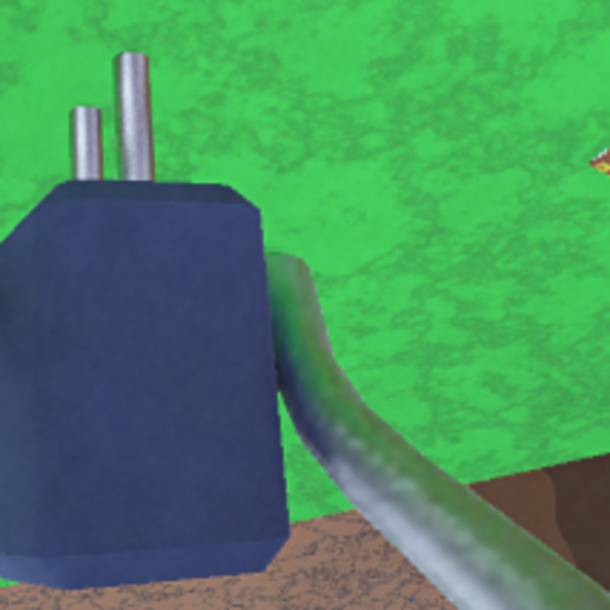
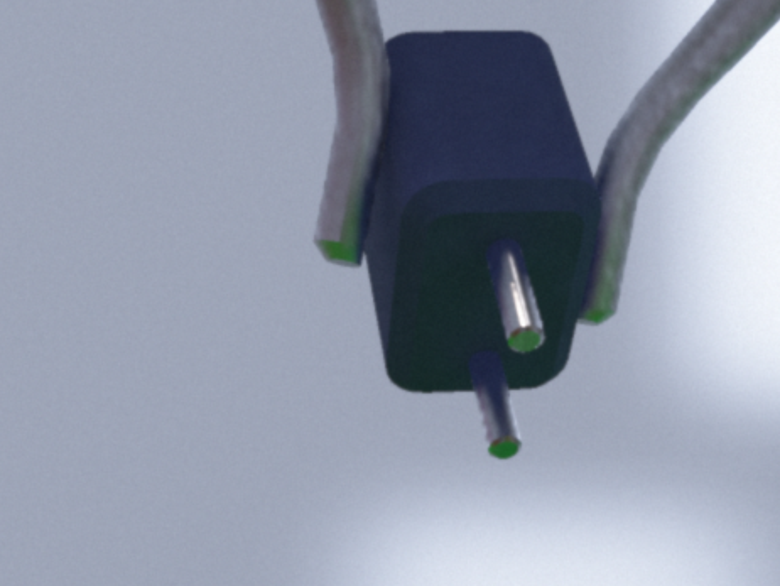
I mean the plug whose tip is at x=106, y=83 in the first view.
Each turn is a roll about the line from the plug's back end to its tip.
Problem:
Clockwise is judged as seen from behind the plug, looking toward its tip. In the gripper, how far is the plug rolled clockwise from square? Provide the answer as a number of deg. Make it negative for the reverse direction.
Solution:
18

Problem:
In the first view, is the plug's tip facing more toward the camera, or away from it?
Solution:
Away

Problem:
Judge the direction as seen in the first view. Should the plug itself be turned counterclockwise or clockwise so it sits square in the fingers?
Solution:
Counterclockwise

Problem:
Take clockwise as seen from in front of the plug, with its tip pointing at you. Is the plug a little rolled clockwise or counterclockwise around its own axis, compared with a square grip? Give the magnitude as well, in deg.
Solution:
Counterclockwise, 18 degrees
